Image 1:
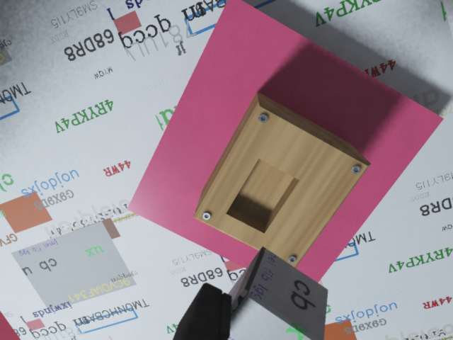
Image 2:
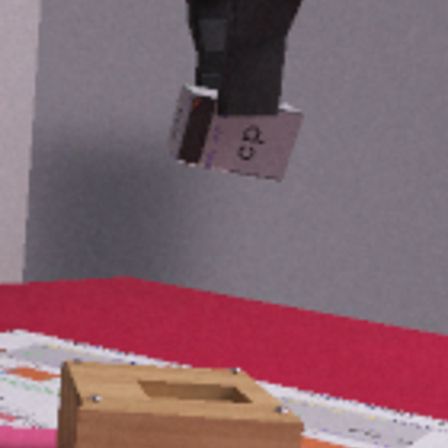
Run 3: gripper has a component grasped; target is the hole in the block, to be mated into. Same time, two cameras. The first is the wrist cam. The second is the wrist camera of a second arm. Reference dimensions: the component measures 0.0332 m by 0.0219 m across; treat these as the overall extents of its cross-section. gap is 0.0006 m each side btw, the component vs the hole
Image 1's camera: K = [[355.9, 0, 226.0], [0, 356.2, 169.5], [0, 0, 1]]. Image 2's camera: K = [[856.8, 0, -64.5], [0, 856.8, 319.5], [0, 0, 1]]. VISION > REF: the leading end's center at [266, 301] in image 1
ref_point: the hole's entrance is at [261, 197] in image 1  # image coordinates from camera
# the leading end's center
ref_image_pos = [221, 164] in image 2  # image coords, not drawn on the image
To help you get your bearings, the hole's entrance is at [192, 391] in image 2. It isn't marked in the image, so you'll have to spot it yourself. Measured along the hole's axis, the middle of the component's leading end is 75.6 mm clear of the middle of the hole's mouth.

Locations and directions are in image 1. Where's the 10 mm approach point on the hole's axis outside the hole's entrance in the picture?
[262, 205]
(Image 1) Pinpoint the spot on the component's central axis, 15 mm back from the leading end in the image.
[254, 338]
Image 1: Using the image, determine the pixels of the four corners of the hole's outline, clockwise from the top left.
[258, 158], [299, 180], [264, 233], [225, 213]
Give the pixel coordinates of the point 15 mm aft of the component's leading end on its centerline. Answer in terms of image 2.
[235, 118]
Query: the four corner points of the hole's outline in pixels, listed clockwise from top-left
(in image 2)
[135, 379], [234, 385], [254, 403], [147, 397]
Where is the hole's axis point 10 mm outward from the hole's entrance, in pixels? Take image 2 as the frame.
[195, 362]
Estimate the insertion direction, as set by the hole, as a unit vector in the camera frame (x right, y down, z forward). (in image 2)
[-0.05, 0.98, 0.18]
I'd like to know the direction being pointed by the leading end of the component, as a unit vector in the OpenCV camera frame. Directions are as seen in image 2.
[-0.16, 0.91, 0.40]
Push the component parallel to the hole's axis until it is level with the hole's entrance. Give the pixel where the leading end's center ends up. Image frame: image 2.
[197, 391]
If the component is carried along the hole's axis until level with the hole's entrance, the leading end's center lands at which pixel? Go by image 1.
[260, 200]
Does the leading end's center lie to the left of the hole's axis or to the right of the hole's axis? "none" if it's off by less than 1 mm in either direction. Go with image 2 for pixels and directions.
right
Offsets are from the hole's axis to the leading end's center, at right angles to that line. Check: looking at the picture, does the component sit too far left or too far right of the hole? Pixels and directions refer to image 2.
Too far right
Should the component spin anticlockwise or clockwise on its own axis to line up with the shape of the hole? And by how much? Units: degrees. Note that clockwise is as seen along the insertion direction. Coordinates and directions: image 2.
0°
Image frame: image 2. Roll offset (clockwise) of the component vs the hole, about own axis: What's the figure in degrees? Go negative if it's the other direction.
0
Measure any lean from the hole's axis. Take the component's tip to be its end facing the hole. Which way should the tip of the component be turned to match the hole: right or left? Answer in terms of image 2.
Right
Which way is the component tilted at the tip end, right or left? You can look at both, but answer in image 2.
Left
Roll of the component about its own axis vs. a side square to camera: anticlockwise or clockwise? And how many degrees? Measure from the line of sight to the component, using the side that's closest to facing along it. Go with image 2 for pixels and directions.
anticlockwise, 15°
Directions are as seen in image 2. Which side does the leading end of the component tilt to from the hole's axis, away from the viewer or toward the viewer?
away
